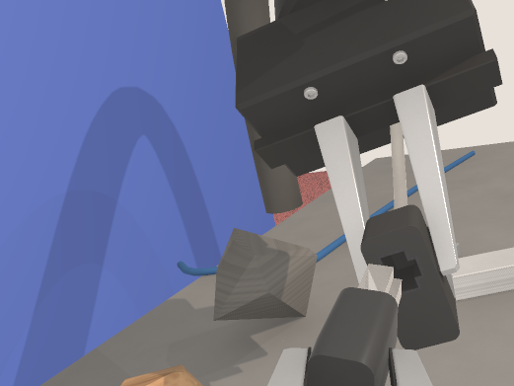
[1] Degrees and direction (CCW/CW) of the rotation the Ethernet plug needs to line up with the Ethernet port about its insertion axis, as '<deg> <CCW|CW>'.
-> 22 CCW
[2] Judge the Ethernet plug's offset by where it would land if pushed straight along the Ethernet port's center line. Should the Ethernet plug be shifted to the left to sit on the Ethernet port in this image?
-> No
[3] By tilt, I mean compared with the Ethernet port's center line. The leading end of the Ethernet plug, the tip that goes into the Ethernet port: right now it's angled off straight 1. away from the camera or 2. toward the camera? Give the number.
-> 2
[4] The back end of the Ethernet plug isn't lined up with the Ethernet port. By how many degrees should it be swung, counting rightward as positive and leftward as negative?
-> +8°
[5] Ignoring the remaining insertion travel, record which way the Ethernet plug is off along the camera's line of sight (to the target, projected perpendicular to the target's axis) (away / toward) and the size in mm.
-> Toward, 2.0 mm
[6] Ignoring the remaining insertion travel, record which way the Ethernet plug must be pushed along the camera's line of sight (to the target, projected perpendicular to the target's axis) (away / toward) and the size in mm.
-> Away, 2.0 mm
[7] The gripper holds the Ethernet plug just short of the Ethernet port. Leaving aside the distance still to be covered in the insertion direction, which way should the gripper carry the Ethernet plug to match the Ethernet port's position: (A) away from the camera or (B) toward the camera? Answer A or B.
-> A
